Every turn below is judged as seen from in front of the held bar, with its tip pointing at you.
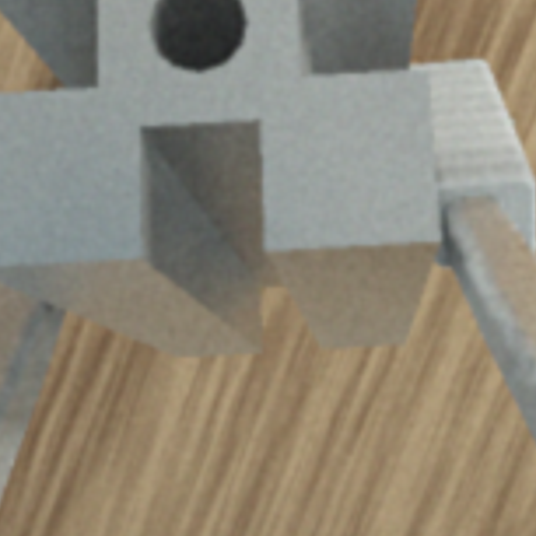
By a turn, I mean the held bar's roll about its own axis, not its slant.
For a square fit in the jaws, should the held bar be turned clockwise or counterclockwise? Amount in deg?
2 degrees clockwise
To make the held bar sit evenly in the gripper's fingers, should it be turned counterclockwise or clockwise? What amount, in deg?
2 degrees clockwise
